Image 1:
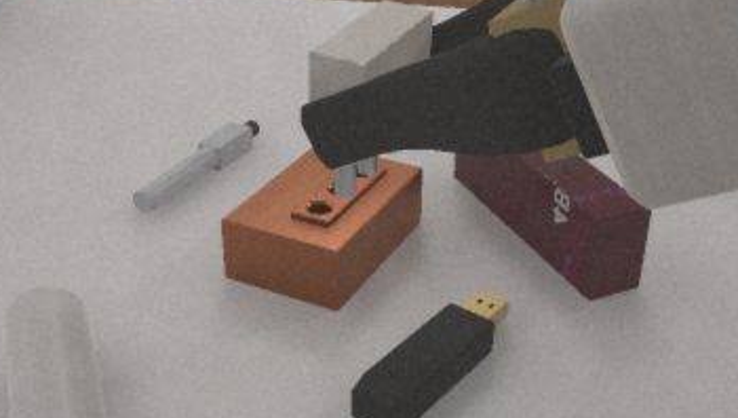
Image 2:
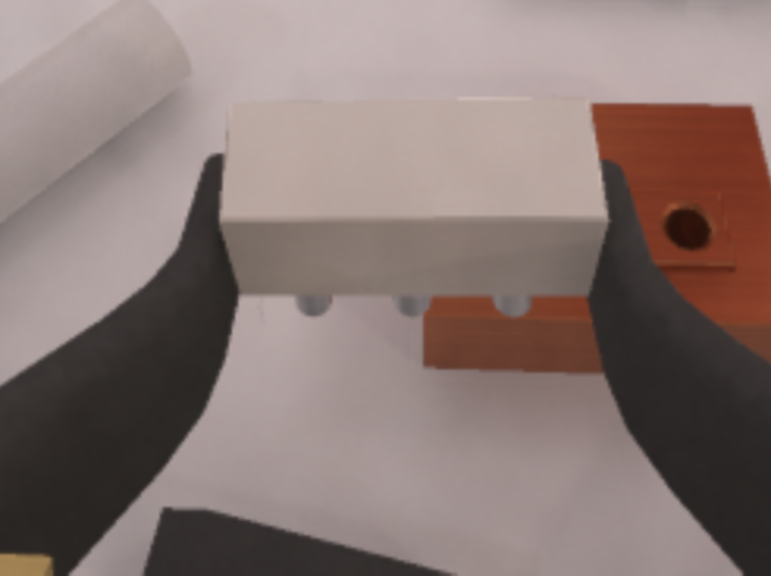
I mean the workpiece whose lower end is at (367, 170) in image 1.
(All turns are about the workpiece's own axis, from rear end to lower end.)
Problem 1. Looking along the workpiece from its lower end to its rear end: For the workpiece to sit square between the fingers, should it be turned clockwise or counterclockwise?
Counterclockwise
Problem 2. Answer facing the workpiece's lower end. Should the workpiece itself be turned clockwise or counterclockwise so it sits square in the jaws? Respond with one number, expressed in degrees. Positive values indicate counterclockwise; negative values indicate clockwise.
1.8
